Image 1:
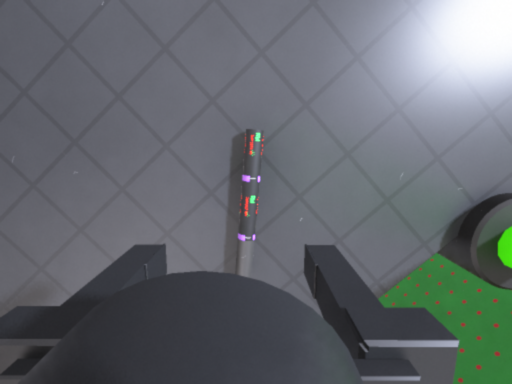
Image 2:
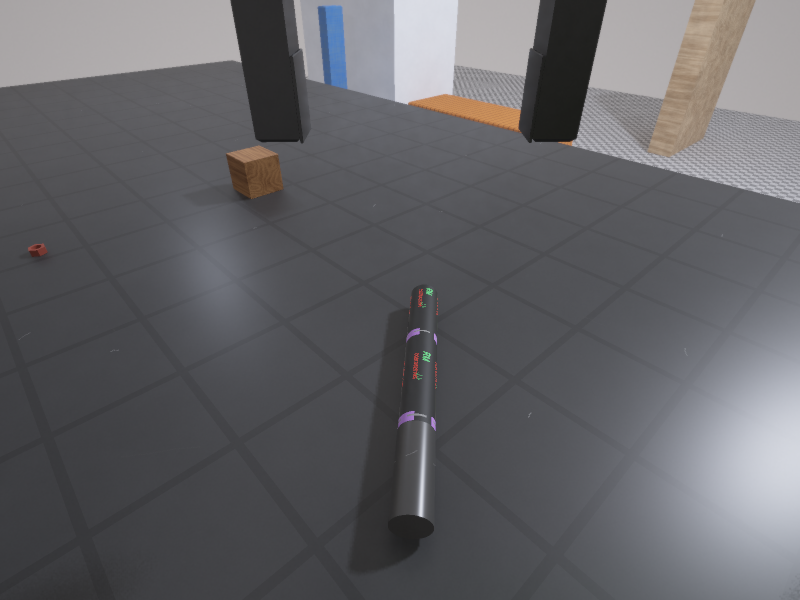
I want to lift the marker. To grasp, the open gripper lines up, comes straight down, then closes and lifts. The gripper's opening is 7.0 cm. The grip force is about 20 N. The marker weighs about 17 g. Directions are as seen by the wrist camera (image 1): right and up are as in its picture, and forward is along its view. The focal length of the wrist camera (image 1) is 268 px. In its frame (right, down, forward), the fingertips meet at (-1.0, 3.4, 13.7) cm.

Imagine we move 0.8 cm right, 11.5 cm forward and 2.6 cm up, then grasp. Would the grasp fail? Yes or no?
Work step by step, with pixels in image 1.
Open fingertips: (216, 199) and (290, 200)
Their height above the table: 0.4 cm
Way in: clear.
The fingers overlap it by 1.2 cm from their tips.
Width at the pads: 1.6 cm
Once gripped, the pads press on it head-on.
Weight: about 17 g
Center of mass: (248, 207), 0.6 cm horizontally from the middle of where it's gripped
The pads can hold that.
Answer: No

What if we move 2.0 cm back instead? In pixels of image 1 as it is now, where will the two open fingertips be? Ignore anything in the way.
(151, 269) and (312, 269)

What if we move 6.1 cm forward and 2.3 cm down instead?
(193, 269) and (288, 269)

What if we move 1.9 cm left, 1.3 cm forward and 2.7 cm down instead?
(140, 301) and (265, 301)

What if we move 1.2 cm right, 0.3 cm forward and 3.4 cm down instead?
(191, 322) and (326, 322)

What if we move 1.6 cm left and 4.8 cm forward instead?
(167, 240) and (268, 241)

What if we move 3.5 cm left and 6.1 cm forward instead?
(146, 237) and (241, 238)

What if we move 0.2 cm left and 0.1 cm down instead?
(162, 259) and (300, 260)

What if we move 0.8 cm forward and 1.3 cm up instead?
(171, 230) and (301, 230)
